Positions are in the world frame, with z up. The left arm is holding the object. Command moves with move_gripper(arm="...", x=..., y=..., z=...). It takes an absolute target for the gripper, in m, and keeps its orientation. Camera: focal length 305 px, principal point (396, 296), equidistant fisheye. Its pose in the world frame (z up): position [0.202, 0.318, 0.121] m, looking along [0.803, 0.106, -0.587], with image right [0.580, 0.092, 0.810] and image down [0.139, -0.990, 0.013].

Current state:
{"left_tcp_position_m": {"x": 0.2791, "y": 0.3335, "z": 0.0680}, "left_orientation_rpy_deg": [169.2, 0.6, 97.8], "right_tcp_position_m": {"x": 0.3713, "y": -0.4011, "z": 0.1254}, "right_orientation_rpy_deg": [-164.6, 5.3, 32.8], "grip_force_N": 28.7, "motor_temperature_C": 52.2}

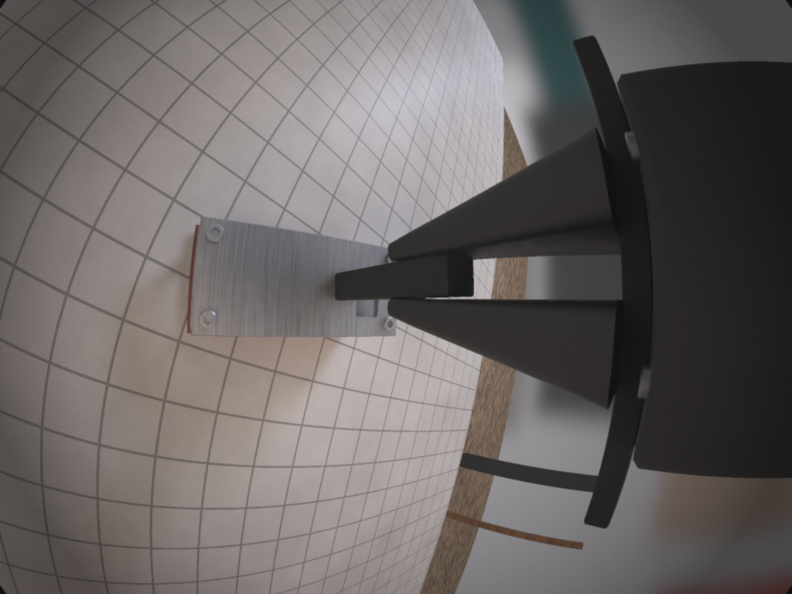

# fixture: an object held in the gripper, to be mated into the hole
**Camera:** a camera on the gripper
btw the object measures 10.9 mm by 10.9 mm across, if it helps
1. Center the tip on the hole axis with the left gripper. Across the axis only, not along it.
move_gripper(arm="left", x=0.2897, y=0.3282, z=0.0707)
